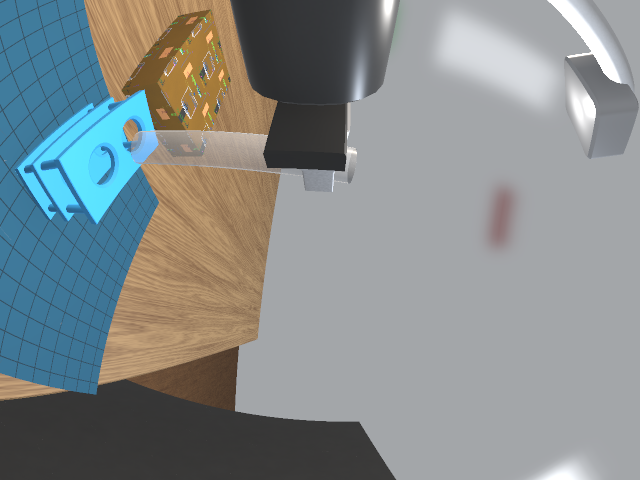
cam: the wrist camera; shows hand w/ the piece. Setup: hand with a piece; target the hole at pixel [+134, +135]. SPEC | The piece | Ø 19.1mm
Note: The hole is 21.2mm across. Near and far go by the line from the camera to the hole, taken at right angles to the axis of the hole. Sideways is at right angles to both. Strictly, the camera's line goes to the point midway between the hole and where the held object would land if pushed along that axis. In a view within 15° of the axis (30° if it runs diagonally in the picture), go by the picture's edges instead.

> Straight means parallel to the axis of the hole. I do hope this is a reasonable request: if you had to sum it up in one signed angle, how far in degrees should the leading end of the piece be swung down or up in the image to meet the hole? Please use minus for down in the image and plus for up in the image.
-3°
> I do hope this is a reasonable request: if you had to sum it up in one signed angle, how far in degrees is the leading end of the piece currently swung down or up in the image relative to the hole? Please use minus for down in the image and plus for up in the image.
+3°
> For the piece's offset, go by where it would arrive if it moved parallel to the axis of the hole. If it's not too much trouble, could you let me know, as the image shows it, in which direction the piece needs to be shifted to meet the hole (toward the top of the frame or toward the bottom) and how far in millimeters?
Toward the top of the frame, 7.8 mm
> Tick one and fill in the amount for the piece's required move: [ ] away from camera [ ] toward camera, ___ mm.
Away from camera, 7.8 mm
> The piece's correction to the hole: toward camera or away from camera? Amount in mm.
Away from camera, 7.8 mm.
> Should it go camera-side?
No.
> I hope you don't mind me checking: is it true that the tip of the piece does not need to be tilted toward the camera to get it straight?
Yes
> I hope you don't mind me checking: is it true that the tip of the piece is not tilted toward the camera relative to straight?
No
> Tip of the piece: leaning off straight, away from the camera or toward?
Toward
